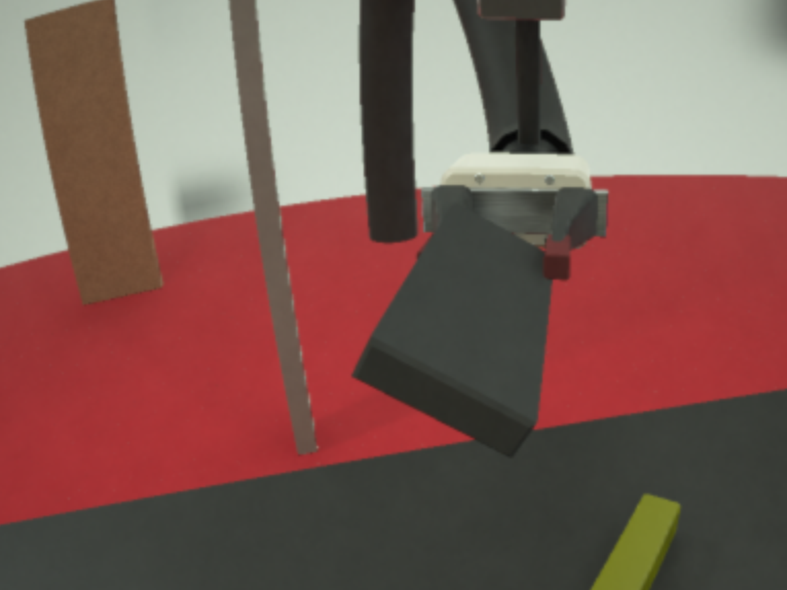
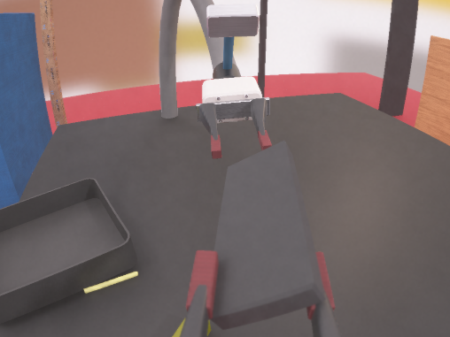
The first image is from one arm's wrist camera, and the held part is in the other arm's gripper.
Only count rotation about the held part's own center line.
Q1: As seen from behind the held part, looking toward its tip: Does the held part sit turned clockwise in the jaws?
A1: no
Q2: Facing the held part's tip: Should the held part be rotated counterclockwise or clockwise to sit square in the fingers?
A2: counterclockwise
